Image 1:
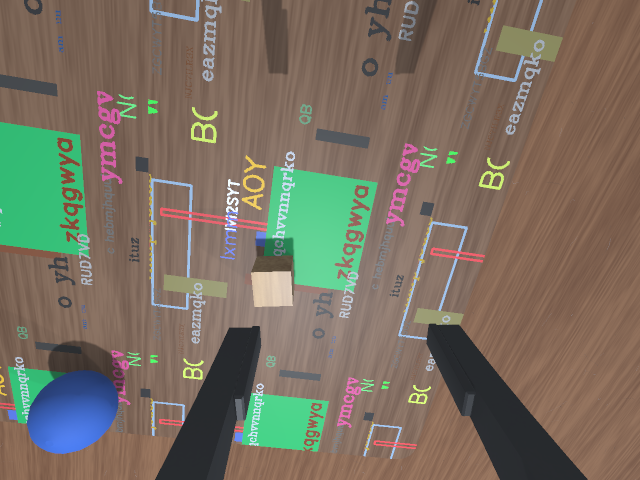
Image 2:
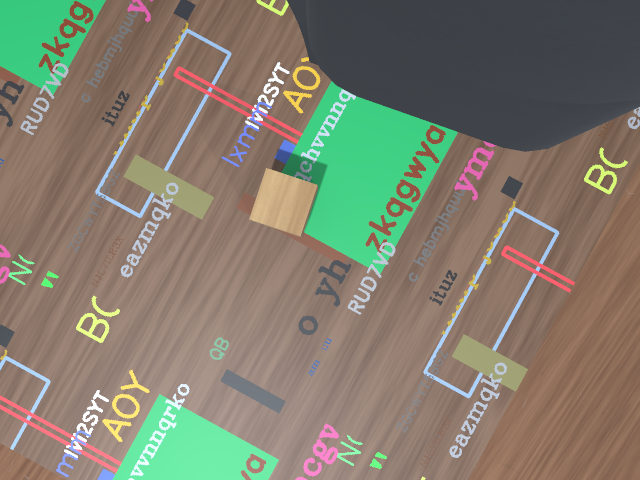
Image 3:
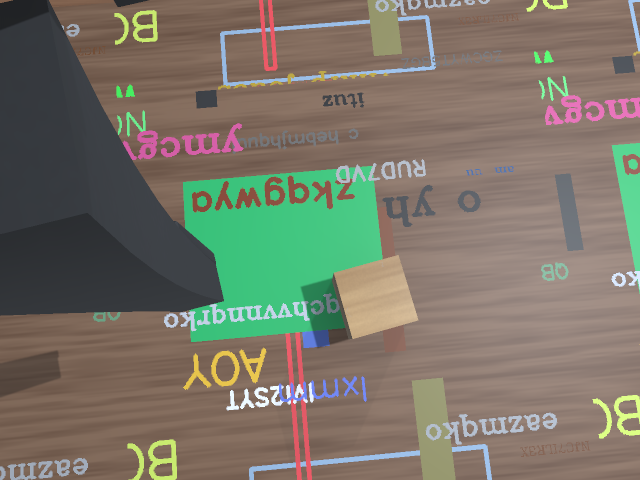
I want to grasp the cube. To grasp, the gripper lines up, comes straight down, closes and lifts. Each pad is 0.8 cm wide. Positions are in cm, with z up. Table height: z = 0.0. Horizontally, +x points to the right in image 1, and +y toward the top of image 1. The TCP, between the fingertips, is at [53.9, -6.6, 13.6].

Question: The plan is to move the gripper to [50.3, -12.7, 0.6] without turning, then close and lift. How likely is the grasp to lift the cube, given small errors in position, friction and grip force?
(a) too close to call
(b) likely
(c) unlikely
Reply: a

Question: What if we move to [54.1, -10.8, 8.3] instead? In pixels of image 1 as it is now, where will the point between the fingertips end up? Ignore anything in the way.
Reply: [336, 340]

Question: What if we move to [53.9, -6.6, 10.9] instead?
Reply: [338, 292]
